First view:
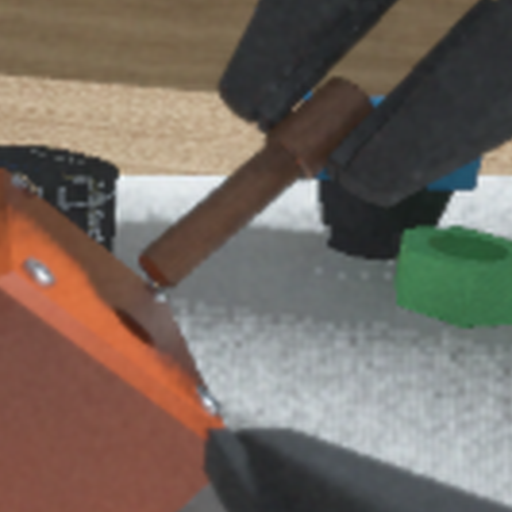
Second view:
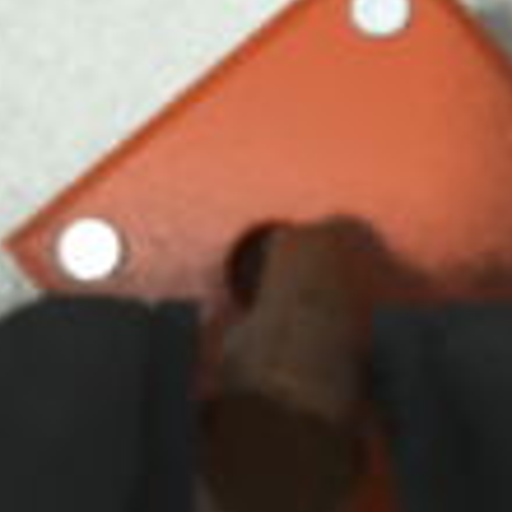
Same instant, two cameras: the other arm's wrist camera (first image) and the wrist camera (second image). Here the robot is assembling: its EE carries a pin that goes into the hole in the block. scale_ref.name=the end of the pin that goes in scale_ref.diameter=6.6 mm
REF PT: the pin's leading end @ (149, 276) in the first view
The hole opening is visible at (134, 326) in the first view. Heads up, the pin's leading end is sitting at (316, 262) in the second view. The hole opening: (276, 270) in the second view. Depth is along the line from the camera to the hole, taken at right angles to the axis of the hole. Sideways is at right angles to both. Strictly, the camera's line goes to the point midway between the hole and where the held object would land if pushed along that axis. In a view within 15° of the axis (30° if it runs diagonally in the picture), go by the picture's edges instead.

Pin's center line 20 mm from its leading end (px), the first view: (261, 179)
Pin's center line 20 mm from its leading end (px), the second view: (298, 352)
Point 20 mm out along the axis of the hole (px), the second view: (251, 254)
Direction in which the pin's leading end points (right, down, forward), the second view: [0.11, -0.11, 0.99]
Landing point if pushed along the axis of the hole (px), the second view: (320, 267)
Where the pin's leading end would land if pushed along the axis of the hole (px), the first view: (117, 309)

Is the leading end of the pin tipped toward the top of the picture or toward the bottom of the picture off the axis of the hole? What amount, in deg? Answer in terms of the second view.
18° up

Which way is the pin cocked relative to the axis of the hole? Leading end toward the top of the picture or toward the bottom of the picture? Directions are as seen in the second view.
Up
